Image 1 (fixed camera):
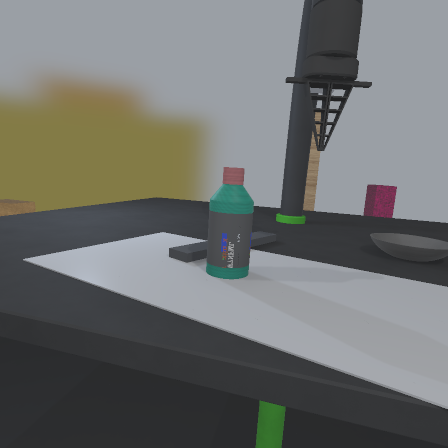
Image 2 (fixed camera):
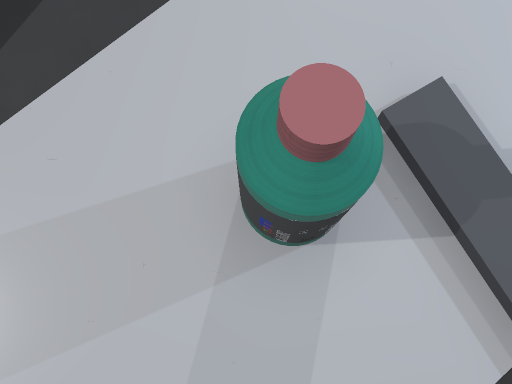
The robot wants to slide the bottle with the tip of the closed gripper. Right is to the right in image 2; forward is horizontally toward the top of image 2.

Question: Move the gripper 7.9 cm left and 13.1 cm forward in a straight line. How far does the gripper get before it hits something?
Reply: All the way
